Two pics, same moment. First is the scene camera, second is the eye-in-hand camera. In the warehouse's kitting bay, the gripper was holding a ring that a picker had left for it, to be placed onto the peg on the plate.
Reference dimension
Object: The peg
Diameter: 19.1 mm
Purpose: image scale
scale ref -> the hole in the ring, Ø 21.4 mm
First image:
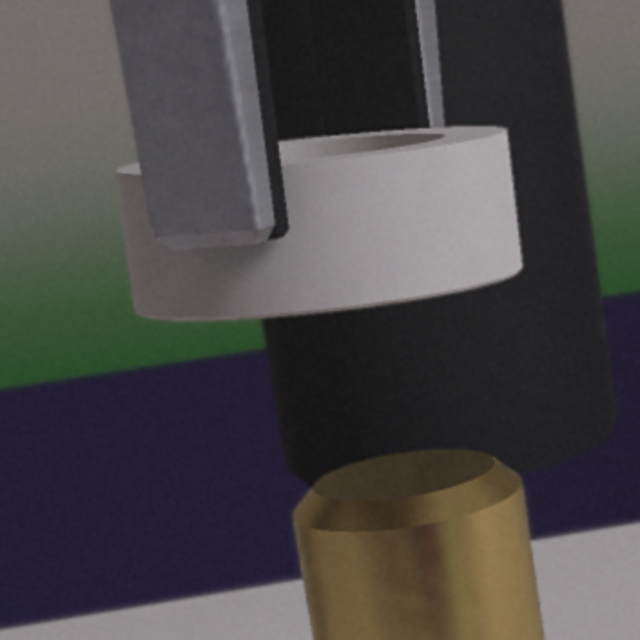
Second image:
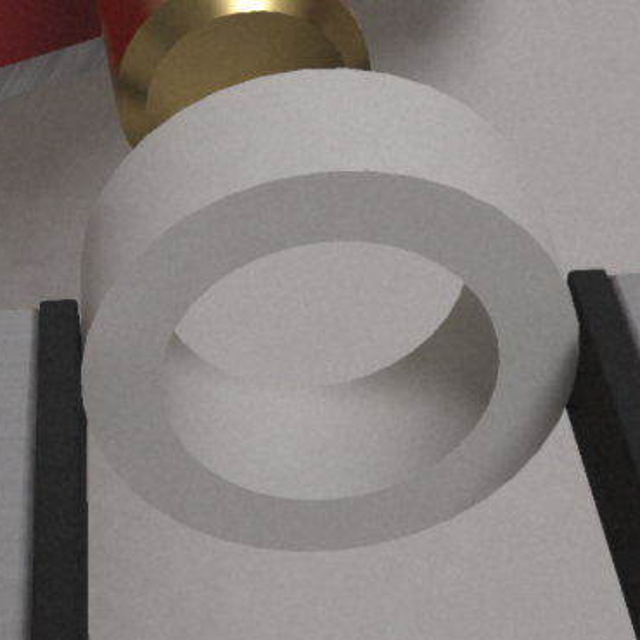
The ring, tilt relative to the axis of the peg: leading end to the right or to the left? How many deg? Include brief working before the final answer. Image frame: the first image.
Leading end at x=330, y=290
10 mm back along its center line: x=315, y=168
If it were straight, that would be at x=311, y=170
The difference has a component of 4.1 px to the right
At about 12.54 px/mm, that's 4.1 / 12.54 = 0.3 mm
Its rear end leans asin(0.3 / 10) = 2° that way, so its leading end points to the left
Answer: 2° left
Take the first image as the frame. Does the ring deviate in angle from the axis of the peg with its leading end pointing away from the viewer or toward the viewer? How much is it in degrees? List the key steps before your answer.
If it were straight, the ring would be seen about 79° from end-on
It's seen about 84° from end-on
Its rear end leans 84 - 79 = 5° away from the viewer, so its leading end points toward the viewer
Answer: 5° toward
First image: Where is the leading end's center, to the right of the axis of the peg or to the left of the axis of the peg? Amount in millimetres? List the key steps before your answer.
Leading end at x=330, y=290, peg at x=404, y=474
Gap along the axis ≈ 16.4 mm
Pushed straight on, it lands at x=361, y=482
Its miss has a component of 43.7 px to the left
Scale that way ≈ 12.21 px/mm
Offset = 43.7 / 12.21 = 3.6 mm
Answer: 3.6 mm left
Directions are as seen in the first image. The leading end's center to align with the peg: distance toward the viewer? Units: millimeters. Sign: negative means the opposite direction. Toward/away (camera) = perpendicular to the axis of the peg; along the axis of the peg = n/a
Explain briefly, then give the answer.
The first image: leading end at x=330, y=290, peg at x=404, y=474
The second image: leading end at x=311, y=268, peg at x=248, y=102
Let g be the gap along the axis, d the offset away from the first image's camera, and s the offset to the right in the first image
s ≈ -3.6 mm
In the first image it looks 15.8 mm out along the axis: 0.97 g + 0.25 d = 15.8
In the second image it looks 0.9 mm across the axis (right is positive): -0.99 d - 0.15 s = 0.9
Solving: g = 16.4 mm, d = -0.4 mm
Answer: -0.4
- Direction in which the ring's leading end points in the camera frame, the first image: [0.09, 0.98, 0.16]
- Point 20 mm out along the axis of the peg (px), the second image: x=296, y=264
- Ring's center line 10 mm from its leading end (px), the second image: x=326, y=362
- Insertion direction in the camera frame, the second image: [-0.11, -0.66, 0.75]
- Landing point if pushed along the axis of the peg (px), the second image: x=271, y=136
